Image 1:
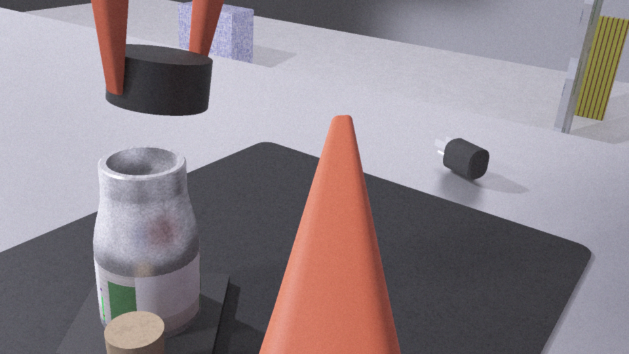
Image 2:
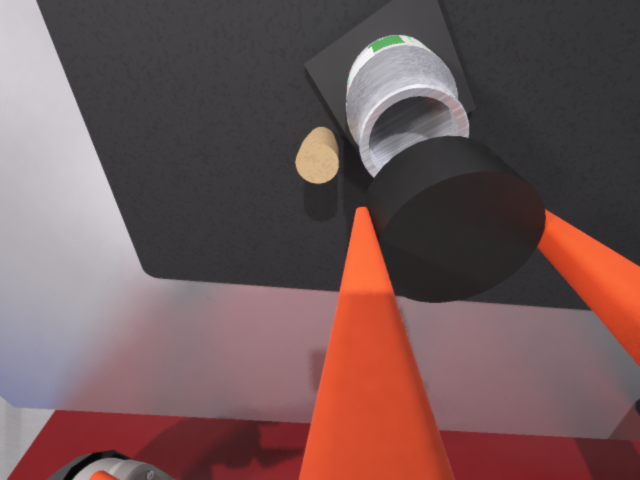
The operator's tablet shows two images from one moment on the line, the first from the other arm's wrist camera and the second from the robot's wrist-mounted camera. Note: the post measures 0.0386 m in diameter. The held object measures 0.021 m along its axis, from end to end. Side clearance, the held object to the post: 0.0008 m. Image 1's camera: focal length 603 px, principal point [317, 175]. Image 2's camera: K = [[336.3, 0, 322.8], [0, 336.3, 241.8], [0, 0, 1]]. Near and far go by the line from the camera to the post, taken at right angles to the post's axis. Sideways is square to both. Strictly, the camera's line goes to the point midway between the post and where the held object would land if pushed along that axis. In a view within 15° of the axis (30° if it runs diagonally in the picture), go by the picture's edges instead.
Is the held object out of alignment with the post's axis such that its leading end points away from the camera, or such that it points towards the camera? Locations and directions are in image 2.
Towards

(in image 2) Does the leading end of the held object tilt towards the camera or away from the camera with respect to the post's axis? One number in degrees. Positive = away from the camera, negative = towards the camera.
-5

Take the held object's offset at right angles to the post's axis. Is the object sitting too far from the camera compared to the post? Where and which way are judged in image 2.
Yes

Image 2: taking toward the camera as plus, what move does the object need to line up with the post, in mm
+8.7 mm

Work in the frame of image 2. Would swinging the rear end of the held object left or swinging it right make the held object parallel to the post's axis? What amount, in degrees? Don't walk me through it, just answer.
Left, 6°

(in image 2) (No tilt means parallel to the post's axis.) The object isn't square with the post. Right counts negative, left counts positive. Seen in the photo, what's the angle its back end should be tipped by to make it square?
6°

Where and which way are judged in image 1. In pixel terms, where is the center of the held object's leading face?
[157, 102]

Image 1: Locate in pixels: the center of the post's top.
[142, 160]

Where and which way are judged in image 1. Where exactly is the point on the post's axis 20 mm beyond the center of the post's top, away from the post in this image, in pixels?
[140, 118]

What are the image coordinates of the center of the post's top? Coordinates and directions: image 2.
[413, 142]

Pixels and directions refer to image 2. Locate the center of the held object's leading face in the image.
[432, 203]

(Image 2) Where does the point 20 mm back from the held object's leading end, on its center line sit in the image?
[457, 244]

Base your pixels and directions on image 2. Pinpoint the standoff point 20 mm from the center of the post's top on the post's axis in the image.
[422, 166]

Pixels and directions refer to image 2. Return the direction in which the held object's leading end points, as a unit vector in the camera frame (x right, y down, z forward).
[-0.07, -0.62, 0.78]

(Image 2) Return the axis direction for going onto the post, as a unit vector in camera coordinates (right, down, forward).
[0.07, -0.61, 0.79]

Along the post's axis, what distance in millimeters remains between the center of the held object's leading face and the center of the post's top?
28.6 mm

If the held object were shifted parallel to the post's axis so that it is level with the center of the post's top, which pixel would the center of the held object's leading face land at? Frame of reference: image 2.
[418, 164]

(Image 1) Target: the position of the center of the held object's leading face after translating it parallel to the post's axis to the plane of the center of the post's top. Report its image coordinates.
[160, 163]

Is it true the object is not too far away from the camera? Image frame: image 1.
Yes

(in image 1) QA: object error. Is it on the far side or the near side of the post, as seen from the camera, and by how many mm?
Near side, 3.9 mm
